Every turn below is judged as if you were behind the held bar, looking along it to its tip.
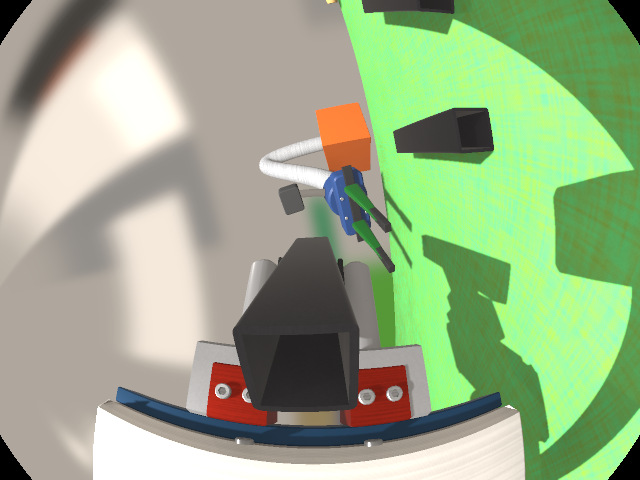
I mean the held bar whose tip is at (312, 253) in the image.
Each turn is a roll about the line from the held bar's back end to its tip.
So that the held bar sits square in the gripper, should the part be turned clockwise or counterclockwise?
Clockwise
